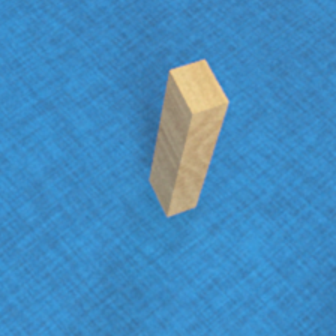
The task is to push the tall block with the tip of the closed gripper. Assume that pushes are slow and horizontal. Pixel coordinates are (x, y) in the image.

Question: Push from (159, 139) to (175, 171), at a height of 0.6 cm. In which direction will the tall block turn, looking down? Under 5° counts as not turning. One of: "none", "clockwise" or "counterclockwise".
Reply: clockwise
